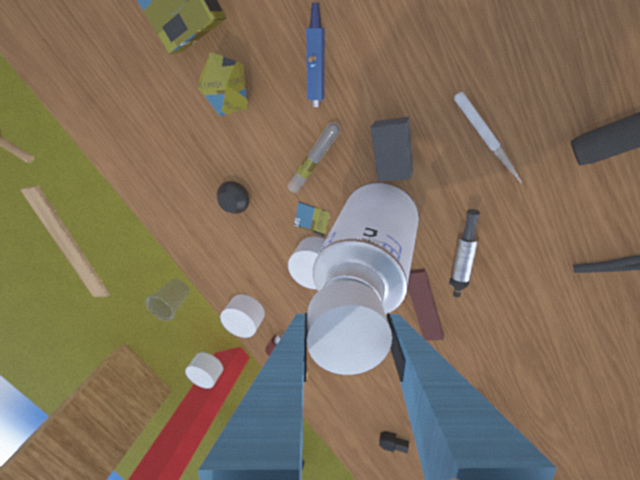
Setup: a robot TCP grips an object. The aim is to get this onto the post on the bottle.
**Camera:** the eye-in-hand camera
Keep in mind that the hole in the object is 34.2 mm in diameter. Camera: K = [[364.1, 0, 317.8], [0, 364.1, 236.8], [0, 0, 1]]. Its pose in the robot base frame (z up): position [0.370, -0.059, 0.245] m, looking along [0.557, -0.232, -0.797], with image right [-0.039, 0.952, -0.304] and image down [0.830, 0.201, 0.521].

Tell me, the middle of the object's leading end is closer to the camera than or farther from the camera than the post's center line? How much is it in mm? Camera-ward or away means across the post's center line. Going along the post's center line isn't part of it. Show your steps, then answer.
Leading end at (345, 313), post at (350, 301)
Gap along the axis ≈ 12.6 mm
Pushed straight on, it lands at (351, 297)
Its miss has a component of 3.4 px closer to the camera
Scale that way ≈ 1.34 px/mm
Offset = 3.4 / 1.34 = 2.5 mm
Answer: Closer, 2.5 mm
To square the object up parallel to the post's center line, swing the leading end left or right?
Right
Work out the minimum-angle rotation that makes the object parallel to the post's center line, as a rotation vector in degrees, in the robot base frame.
[18, 12, 0]
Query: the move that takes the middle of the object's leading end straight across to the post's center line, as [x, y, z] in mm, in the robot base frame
[2.6, 0.0, 0.0]
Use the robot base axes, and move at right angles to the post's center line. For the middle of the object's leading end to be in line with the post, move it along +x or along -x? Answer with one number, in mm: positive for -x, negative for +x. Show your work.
Move right ≈ 0.4 mm, along [0.16, 0.99, 0.00]
Move farther from the camera ≈ 2.6 mm, along [0.99, -0.16, 0.00]
x: 0.4 × 0.16 + 2.6 × 0.99 = 2.6 mm
Answer: -2.6
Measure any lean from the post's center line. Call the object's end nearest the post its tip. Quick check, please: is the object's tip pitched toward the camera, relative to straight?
No
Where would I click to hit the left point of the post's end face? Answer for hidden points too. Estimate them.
(323, 290)
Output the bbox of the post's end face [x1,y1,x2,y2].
[322, 277, 380, 323]
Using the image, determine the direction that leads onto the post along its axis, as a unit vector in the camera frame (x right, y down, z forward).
[0.30, -0.52, 0.80]
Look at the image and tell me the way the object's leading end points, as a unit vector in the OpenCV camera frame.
[-0.02, -0.38, 0.93]
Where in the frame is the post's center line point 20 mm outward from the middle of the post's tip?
(341, 327)
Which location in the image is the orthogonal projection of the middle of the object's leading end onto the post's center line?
(345, 317)
